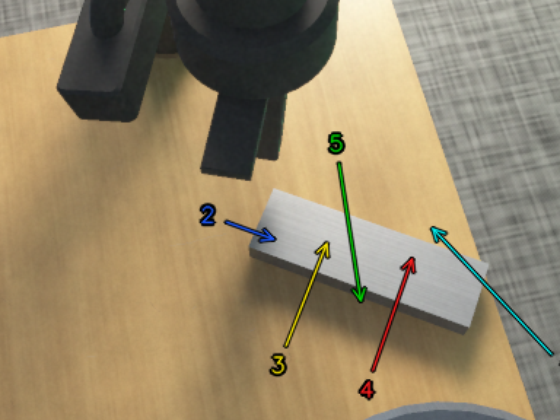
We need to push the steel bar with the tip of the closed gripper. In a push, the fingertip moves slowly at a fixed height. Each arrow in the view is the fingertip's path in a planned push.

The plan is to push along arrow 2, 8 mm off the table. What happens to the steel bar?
It slides along with almost no turn.
